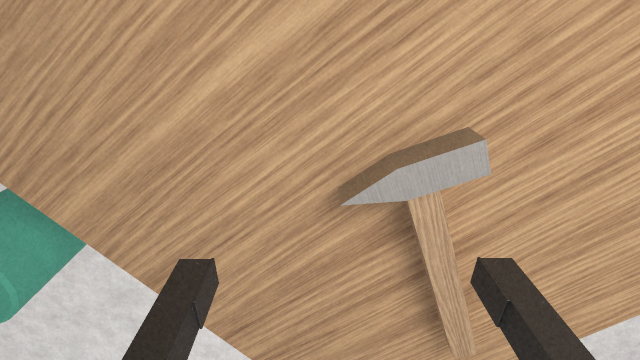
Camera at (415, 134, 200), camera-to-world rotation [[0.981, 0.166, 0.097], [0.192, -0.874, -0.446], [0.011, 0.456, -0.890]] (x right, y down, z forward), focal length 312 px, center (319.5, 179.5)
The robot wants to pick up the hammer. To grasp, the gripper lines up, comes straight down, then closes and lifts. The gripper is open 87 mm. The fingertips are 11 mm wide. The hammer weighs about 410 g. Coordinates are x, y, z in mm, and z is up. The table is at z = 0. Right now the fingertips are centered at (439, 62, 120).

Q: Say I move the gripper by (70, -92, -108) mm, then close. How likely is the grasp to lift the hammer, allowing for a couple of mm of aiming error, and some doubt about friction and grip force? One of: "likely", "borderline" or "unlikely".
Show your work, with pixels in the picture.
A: Open fingertips: (339, 272) and (447, 272)
Their height above the table: 13 mm
Way in: a finger hits the hammer at (449, 281).
Answer: unlikely

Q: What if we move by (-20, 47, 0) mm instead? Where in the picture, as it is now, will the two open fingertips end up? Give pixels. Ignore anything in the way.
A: (149, 128) and (477, 128)

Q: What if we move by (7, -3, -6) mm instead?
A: (239, 268) and (480, 267)

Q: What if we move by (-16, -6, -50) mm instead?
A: (211, 201) and (391, 201)

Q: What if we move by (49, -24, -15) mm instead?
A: (339, 302) and (540, 301)

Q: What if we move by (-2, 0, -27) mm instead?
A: (231, 223) and (441, 223)

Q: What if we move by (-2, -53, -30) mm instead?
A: (225, 306) and (400, 305)

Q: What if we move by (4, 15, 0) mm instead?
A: (231, 237) and (503, 237)

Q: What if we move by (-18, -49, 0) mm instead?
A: (166, 355) and (383, 353)
